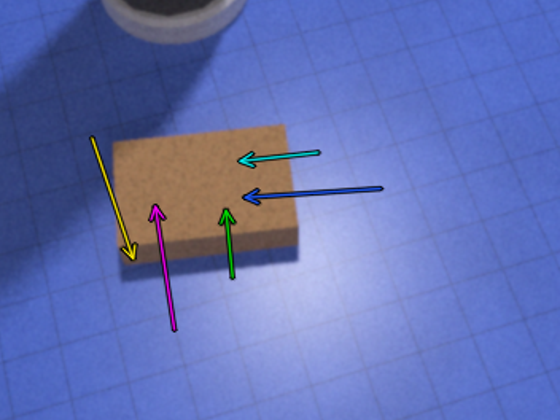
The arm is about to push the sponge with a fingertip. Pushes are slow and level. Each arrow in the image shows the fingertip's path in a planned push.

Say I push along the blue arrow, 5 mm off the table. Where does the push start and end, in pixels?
From (381, 188) to (245, 197)

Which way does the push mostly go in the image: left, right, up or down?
left

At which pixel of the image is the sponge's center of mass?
(205, 193)

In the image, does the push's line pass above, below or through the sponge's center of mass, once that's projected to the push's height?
Through it

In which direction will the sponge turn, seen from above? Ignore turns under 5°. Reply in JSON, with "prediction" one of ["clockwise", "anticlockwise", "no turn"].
{"prediction": "no turn"}
